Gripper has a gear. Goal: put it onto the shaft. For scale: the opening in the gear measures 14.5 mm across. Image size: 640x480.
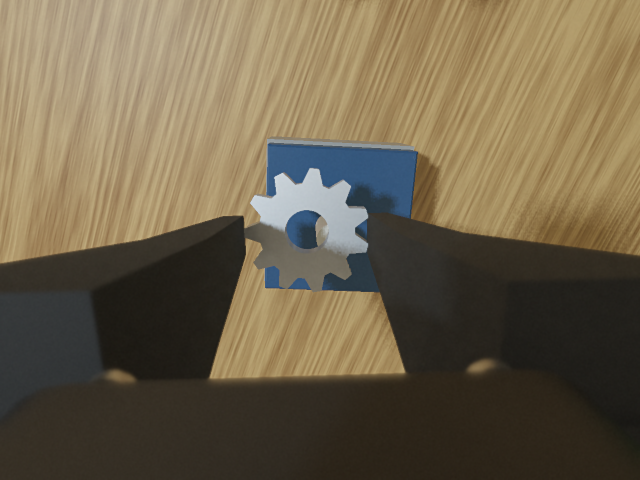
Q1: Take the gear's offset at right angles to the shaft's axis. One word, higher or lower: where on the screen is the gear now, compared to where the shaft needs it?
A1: higher

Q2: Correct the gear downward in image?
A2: Yes

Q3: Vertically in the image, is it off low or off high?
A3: High

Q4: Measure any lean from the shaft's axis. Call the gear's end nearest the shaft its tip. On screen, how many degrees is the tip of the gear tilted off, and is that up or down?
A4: 5°, down

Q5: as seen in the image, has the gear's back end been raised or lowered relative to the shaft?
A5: it's been raised.

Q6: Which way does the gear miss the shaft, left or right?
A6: left

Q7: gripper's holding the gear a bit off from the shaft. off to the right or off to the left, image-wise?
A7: to the left

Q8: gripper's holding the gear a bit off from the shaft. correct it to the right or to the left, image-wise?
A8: to the right
